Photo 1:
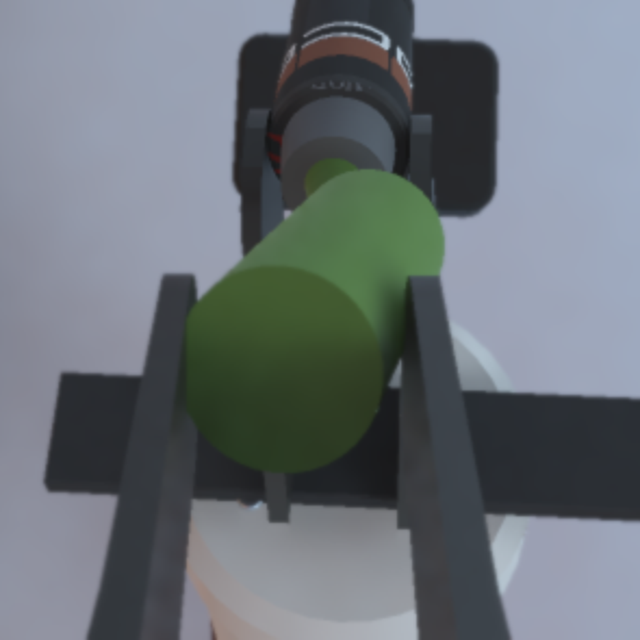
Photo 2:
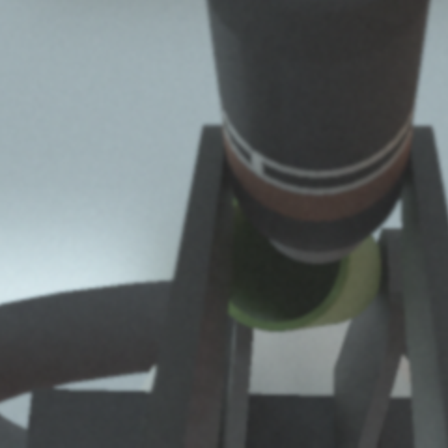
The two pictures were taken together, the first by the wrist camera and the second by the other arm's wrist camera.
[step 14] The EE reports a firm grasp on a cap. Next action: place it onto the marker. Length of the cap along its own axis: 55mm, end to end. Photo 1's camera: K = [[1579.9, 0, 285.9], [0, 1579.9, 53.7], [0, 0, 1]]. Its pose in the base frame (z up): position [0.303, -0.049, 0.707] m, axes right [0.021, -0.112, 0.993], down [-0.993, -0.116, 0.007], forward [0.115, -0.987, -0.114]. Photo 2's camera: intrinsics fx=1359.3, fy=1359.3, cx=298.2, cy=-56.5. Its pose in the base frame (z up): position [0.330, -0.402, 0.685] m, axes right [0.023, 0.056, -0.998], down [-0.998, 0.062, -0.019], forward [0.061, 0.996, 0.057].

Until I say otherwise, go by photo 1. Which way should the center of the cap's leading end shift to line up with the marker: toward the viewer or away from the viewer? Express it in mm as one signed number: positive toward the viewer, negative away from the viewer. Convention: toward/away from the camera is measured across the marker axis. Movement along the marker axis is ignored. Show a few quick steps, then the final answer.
Leading end at (369, 243), marker at (331, 210)
Gap along the axis ≈ 4.4 mm
Pushed straight on, it lands at (371, 225)
Its miss has a component of 11.0 px away from the viewer
Scale that way ≈ 7.33 px/mm
Offset = 11.0 / 7.33 = 1.5 mm
=> +1.5
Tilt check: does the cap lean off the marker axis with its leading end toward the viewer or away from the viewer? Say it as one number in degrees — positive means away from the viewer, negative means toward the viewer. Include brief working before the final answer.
Leading end at (369, 243)
50 mm back along its center line: (289, 354)
If it were straight, that would be at (352, 519)
The difference has a component of 139.3 px toward the viewer
At about 9.43 px/mm, that's 139.3 / 9.43 = 14.8 mm
Its rear end leans asin(14.8 / 50) = 17° that way, so its leading end points away from the viewer
=> +17
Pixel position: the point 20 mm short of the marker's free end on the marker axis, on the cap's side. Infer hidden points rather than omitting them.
(321, 297)
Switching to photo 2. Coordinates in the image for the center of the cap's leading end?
(276, 255)
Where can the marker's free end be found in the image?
(317, 227)
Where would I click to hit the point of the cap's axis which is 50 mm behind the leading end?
(323, 266)
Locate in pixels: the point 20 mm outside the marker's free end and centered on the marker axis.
(316, 283)
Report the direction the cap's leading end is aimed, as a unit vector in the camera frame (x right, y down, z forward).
[-0.13, -0.25, -0.96]
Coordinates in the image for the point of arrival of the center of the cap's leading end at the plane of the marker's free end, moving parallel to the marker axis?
(275, 242)
